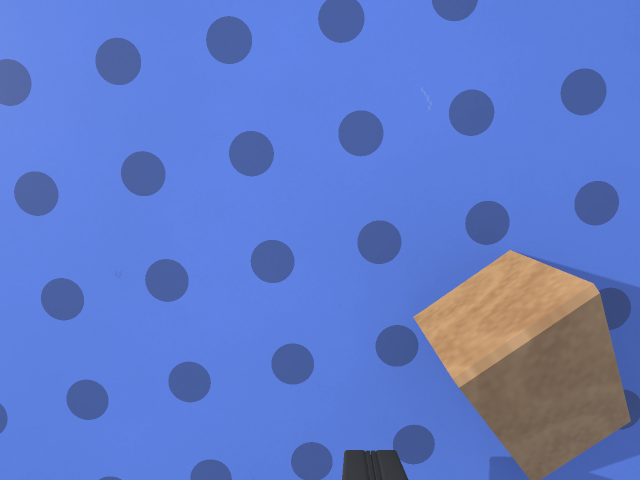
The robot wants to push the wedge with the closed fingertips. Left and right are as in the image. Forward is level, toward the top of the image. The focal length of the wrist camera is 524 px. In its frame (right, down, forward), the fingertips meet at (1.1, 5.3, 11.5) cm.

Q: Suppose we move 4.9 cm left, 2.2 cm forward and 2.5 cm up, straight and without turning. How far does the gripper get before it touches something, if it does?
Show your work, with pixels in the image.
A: Path of the gripper's tip: (370, 479) to (91, 443)
Height above the table: 1.9 cm to 4.4 cm
Nothing is in the way.
Answer: All the way
